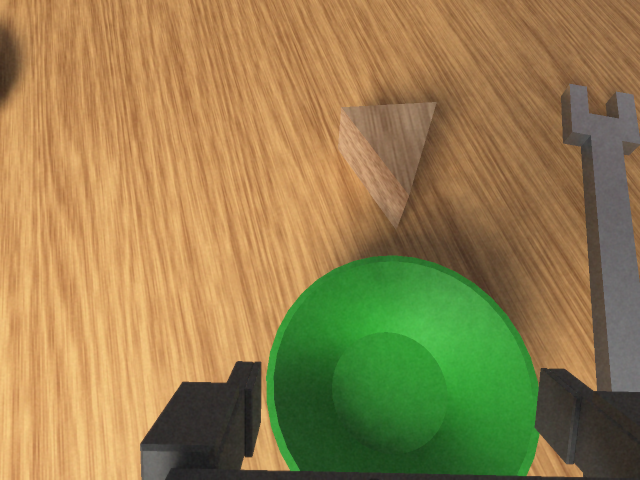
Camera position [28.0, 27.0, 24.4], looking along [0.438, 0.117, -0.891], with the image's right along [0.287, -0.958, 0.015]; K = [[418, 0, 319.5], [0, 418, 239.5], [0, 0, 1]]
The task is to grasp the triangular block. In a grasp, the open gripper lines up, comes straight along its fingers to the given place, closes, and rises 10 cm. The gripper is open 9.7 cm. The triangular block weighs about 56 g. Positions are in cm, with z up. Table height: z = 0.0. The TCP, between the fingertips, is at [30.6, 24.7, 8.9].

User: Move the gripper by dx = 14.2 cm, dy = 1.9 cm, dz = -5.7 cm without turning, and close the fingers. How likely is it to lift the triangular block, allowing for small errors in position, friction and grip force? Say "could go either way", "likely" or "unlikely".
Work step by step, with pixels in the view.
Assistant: Open fingertips: [321, 164] and [475, 168]
Their height above the table: 3.2 cm
Way in: clear.
The fingers overlap it by 2.0 cm from their tips.
Width at the pads: 3.2 cm
Once gripped, the pads press on it about 25° from head-on.
Weight: about 56 g
Center of mass: [389, 153]
The pads can hold that.
Answer: likely

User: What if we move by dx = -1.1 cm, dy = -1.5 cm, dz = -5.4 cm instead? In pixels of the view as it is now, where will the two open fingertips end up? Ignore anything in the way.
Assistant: [296, 442] and [511, 447]

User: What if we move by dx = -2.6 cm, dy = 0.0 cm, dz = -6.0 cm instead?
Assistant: [255, 467] and [470, 472]
